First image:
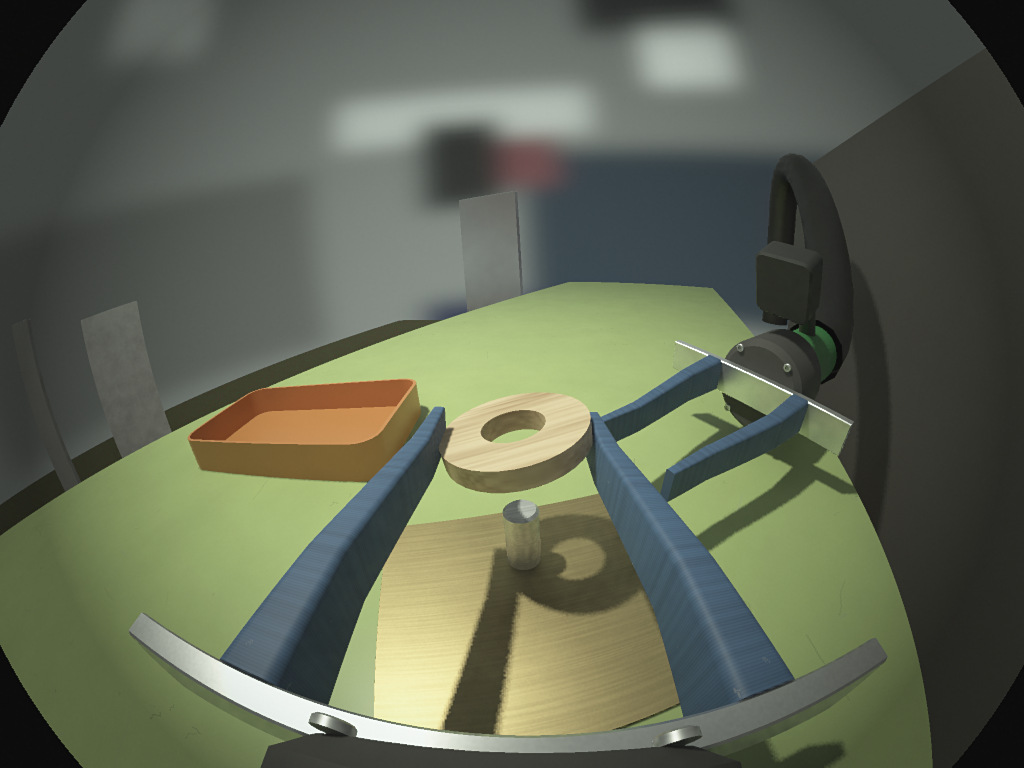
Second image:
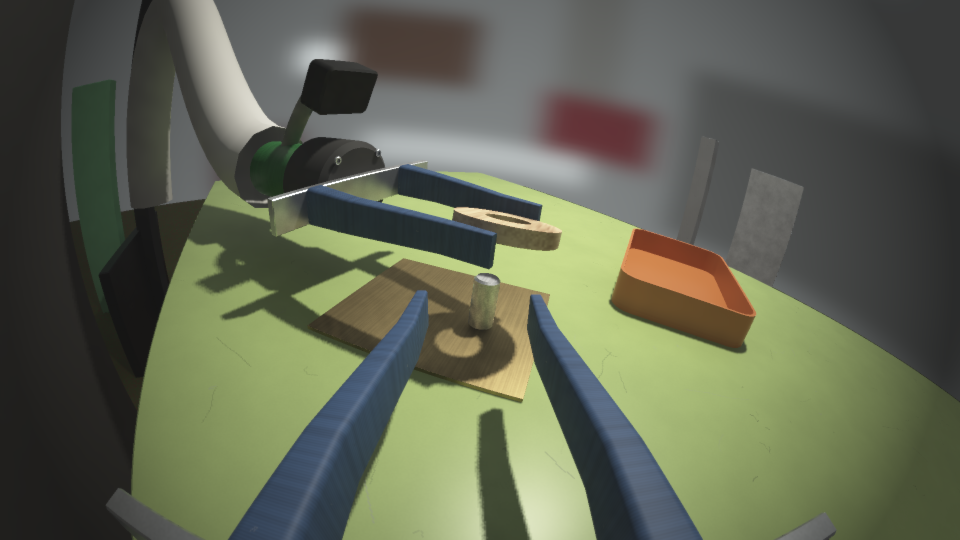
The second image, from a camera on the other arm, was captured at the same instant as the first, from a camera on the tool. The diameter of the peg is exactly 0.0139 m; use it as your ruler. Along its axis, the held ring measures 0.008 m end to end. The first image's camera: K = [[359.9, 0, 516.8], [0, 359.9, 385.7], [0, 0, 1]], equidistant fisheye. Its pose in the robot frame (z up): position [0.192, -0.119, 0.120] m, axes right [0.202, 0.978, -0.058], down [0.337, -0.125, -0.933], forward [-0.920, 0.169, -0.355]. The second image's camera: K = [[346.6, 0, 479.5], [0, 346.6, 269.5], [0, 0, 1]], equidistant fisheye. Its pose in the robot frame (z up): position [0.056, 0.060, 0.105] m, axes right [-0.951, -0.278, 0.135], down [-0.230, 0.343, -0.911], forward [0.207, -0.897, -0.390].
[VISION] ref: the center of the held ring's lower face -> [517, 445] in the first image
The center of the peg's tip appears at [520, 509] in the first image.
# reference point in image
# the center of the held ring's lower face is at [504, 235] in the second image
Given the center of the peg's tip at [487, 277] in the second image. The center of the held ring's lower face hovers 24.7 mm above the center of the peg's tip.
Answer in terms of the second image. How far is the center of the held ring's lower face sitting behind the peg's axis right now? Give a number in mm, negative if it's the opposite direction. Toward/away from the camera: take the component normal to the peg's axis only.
-2.4

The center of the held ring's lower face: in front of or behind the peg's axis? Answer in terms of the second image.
in front

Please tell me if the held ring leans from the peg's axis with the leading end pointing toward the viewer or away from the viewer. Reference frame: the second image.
toward

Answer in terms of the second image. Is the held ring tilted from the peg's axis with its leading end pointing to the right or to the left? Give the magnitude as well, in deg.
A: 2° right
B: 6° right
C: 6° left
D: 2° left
D

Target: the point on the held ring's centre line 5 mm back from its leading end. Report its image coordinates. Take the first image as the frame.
[514, 433]

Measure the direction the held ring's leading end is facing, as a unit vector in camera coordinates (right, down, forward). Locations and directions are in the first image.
[0.20, 0.91, 0.36]

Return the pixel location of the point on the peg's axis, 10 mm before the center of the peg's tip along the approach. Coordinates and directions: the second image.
[490, 259]

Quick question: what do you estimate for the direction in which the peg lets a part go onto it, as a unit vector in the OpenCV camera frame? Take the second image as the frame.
[-0.14, 0.91, 0.39]

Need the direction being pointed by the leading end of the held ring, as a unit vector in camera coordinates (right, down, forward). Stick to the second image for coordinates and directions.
[-0.19, 0.95, 0.26]

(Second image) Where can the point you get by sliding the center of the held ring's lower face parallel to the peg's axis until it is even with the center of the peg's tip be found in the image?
[497, 280]

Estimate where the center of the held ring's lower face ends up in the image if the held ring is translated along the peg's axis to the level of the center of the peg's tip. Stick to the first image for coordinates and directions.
[521, 499]

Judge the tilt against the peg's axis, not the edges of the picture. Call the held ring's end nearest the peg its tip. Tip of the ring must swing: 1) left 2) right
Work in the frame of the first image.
1
